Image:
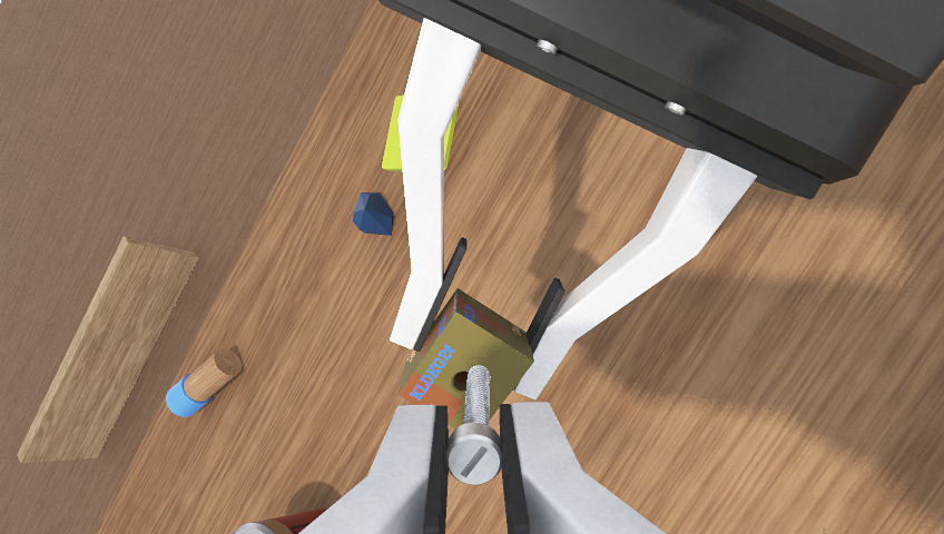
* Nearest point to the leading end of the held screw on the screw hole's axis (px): (463, 431)
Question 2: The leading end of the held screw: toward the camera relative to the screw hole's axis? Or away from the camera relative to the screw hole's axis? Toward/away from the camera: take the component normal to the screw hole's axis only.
Toward
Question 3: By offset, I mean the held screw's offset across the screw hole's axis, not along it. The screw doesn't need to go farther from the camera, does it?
Yes, it does.
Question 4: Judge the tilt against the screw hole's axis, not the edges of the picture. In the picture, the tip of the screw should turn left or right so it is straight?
left
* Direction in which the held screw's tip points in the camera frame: [0.04, -0.25, 0.97]
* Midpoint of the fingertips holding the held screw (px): (474, 430)
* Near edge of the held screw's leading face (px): (478, 364)
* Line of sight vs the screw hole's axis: 26 deg
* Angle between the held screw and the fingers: 3 deg
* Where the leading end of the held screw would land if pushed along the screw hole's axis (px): (476, 333)
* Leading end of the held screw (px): (478, 374)
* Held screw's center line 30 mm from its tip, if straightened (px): (482, 450)
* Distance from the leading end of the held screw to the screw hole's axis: 14.5 mm
